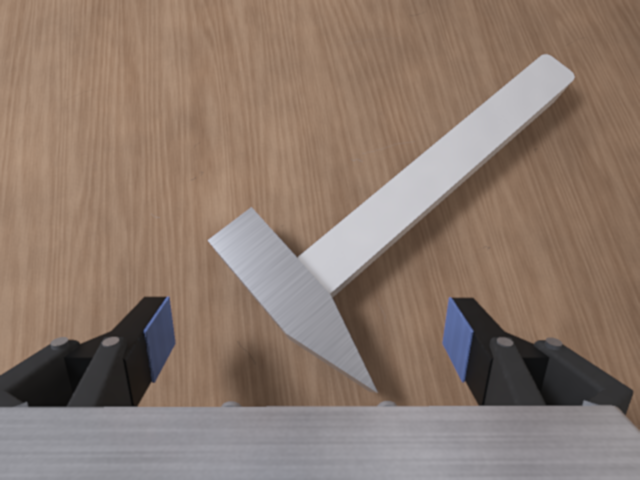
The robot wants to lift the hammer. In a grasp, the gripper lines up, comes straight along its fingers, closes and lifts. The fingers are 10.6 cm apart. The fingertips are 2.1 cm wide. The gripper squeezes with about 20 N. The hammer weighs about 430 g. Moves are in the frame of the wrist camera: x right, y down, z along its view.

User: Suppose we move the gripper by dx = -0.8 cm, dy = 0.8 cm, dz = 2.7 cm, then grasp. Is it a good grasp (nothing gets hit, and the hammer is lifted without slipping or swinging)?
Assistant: Yes.
